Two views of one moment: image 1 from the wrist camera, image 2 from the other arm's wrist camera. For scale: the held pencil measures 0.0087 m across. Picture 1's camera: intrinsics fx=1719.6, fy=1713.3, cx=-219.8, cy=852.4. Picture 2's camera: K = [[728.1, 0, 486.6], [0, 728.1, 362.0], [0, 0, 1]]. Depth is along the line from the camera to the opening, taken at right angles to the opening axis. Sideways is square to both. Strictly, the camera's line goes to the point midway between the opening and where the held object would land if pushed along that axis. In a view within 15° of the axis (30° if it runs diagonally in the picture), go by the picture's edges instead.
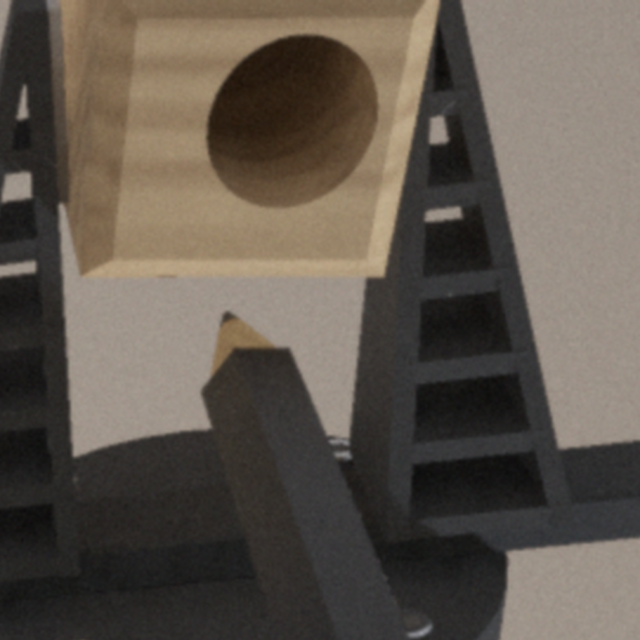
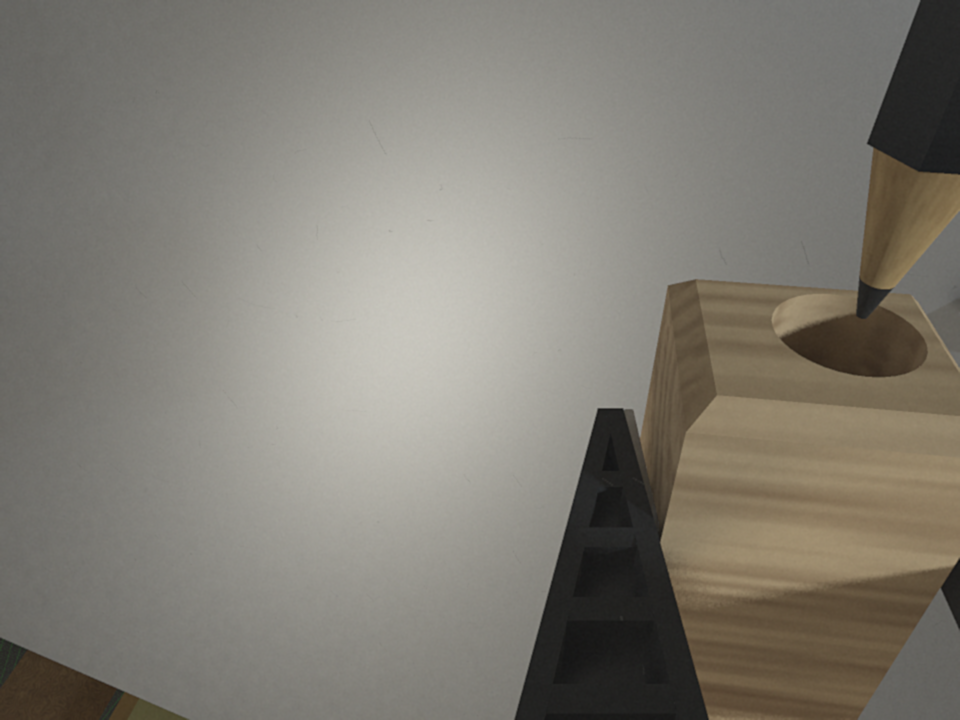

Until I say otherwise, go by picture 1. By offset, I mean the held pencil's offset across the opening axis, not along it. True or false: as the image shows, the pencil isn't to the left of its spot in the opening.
False

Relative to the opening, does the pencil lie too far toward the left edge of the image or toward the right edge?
It lies too far toward the left edge.

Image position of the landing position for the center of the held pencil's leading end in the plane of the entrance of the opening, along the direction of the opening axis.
(210,273)

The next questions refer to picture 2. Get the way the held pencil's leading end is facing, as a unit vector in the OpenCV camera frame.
[-0.02, 0.76, 0.65]

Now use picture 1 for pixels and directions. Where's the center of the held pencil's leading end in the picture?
(227,315)

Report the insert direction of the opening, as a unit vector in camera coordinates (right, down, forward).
[0.05, -0.63, 0.78]

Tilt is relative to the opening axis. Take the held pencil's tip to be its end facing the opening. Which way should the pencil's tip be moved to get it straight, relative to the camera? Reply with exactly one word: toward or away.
away

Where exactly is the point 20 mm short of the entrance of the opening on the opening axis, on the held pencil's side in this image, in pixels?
(338,201)

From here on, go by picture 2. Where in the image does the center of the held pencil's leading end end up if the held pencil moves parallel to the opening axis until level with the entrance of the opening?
(824,413)

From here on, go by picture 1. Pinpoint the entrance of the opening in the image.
(291,123)

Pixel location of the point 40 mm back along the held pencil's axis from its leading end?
(319,571)

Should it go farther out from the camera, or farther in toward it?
Farther in toward the camera, 8 mm.

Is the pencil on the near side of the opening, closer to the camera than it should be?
No

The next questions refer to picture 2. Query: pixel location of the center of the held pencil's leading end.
(861,315)

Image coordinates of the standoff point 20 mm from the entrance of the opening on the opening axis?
(921,133)

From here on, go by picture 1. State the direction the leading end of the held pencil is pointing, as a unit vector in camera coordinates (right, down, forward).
[0.03, -0.67, 0.74]

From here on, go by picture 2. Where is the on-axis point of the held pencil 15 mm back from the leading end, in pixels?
(943,128)

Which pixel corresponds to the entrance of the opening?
(847,332)

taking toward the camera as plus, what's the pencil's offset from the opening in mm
+14 mm
